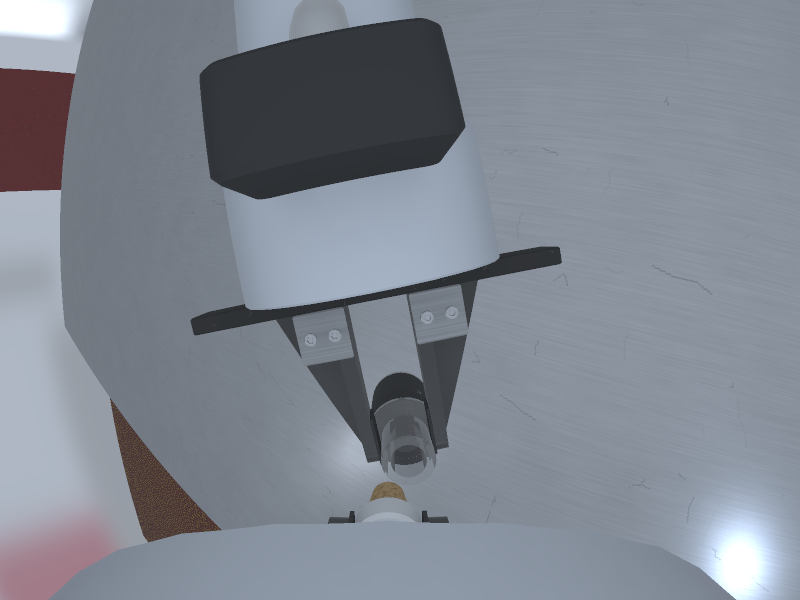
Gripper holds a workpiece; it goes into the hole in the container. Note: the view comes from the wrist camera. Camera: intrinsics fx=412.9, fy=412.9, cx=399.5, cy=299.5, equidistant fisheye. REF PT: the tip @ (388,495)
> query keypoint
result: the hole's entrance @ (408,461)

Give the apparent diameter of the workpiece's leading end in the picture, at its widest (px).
31
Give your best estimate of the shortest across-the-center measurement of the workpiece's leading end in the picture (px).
27
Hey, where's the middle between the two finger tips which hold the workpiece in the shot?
(388,527)
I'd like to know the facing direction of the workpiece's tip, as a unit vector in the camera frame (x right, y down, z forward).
[-0.03, -0.01, 1.00]
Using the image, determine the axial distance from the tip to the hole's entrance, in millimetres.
25.7
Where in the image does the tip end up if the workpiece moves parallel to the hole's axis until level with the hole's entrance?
(387,460)
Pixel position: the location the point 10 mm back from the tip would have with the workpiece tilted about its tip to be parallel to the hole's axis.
(388,512)
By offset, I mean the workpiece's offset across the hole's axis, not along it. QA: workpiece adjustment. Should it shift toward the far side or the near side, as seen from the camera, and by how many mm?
Far side, 0.8 mm
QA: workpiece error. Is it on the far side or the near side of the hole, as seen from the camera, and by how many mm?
Near side, 0.8 mm
